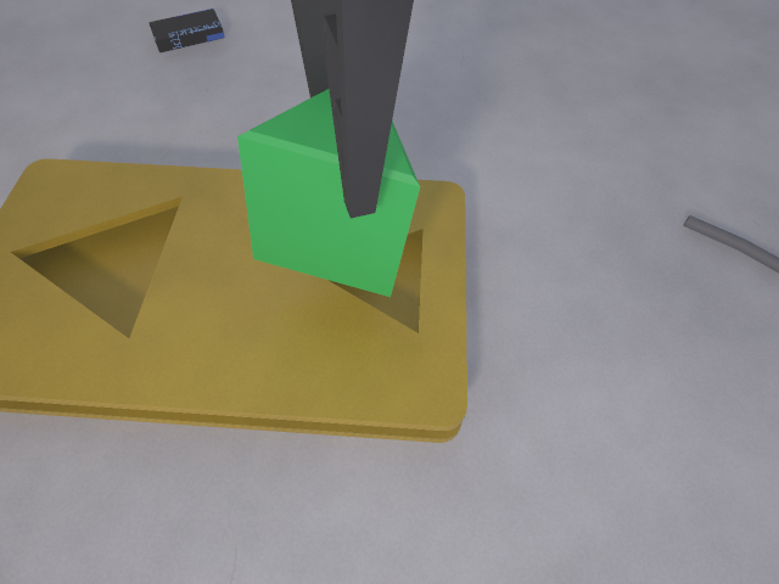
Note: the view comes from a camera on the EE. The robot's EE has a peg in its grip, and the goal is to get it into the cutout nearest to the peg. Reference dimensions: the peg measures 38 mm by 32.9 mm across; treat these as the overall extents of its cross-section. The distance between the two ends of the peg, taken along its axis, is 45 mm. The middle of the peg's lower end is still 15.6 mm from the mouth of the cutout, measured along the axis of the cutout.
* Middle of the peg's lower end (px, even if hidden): [333, 249]
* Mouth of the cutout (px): [384, 275]
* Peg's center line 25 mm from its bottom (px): [338, 187]
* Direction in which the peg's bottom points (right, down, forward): [-0.14, 0.53, 0.84]
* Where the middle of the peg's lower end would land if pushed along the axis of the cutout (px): [337, 280]

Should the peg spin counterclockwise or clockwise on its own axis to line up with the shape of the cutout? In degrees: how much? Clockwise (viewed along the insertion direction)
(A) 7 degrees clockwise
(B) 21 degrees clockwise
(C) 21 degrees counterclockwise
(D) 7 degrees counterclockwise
B

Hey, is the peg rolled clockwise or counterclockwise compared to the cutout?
Counterclockwise

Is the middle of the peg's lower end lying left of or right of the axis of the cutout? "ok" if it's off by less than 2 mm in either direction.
Left

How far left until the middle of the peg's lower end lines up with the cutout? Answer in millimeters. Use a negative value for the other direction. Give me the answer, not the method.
-14.4

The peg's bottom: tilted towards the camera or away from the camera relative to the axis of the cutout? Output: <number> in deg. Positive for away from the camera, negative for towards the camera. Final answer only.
1

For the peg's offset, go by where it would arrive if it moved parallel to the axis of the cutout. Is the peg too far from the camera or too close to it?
Too close to the camera, by 0.9 mm.

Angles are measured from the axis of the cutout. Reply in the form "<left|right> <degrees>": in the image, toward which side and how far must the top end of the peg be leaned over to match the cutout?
left 7

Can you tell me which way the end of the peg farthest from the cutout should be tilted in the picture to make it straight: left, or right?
Left
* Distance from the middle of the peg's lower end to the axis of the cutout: 14.4 mm
